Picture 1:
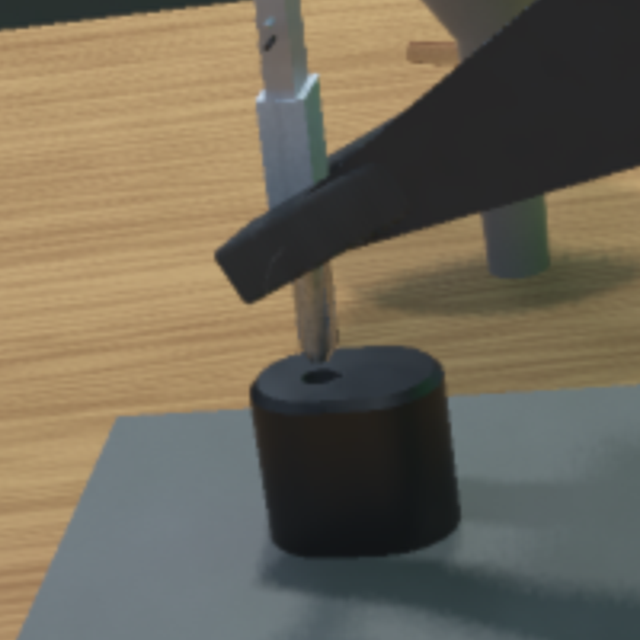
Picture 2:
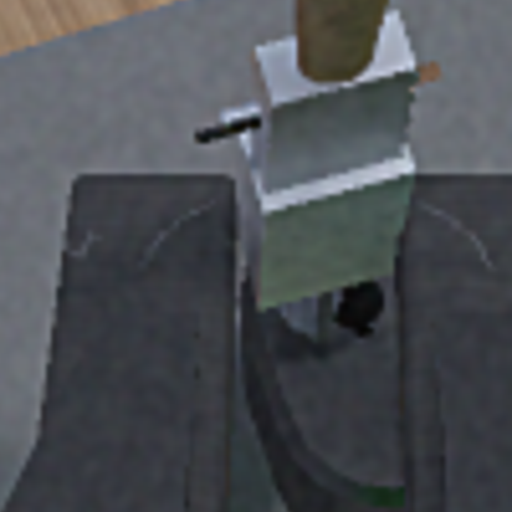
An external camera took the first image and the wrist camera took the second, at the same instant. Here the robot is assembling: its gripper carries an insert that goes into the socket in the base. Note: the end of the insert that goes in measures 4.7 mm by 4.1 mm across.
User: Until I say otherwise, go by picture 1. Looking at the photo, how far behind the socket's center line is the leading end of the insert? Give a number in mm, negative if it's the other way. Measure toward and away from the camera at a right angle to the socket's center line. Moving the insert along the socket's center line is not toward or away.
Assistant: -3.9
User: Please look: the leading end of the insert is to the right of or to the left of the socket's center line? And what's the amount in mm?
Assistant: right, 0.2 mm
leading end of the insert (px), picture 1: (318, 360)
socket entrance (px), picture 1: (319, 376)
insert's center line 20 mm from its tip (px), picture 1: (299, 199)
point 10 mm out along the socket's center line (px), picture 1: (308, 299)
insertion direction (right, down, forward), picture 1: [0.12, 0.89, 0.44]
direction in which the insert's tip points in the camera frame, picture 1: [0.10, 0.89, 0.44]
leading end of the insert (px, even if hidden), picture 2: (308, 312)
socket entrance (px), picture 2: (353, 300)
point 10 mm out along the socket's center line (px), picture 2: (357, 255)
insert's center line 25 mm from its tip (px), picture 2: (320, 194)
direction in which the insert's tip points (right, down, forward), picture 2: [-0.03, 0.45, 0.89]
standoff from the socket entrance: 3.8 mm
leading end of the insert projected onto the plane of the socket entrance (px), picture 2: (307, 328)
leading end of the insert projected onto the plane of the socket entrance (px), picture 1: (322, 389)
